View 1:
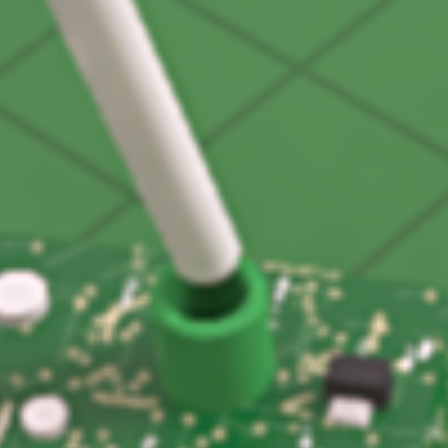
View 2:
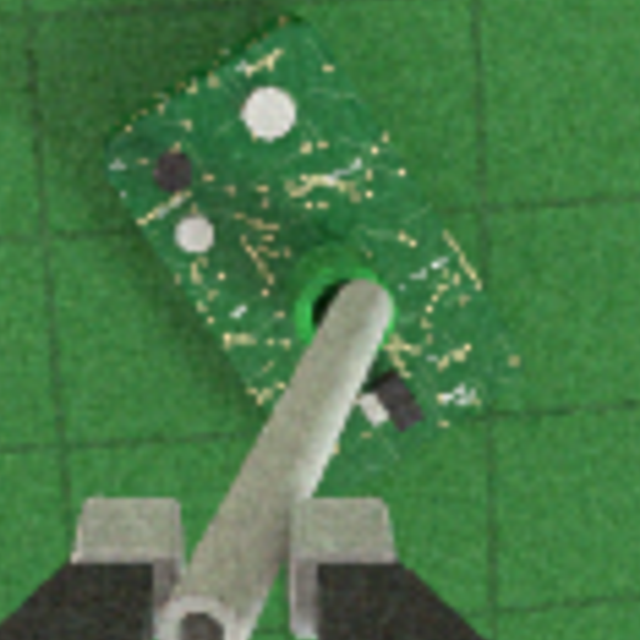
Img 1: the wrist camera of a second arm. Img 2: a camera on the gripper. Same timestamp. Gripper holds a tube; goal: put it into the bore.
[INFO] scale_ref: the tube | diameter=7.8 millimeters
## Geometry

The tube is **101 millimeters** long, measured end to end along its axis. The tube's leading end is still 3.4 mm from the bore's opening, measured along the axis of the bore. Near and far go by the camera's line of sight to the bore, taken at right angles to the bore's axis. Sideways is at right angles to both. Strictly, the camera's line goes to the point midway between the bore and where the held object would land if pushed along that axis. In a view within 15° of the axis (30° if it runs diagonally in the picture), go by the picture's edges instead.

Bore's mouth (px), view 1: (207, 291)
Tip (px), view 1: (206, 254)
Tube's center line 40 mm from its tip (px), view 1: (115, 57)
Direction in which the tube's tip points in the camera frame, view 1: [0.17, 0.46, 0.87]
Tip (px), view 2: (363, 307)
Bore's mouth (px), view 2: (345, 315)
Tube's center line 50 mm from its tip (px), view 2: (301, 433)
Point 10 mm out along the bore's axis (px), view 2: (352, 333)
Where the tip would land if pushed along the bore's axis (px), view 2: (360, 301)
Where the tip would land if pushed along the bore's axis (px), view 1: (209, 274)
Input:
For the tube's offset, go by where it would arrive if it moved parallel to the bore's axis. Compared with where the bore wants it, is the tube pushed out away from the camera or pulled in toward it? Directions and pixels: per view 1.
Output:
Pushed out
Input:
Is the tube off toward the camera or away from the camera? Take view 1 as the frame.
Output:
away from the camera
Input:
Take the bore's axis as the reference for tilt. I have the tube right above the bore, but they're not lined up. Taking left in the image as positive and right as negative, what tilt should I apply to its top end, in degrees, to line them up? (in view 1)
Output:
-10°
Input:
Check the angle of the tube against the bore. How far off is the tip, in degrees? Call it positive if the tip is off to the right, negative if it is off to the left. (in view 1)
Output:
+10°
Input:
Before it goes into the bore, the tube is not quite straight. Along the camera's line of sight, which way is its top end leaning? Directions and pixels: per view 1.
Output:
Toward the camera
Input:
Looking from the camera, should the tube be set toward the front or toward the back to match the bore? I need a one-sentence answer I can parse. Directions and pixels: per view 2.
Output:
It should be set toward the back.
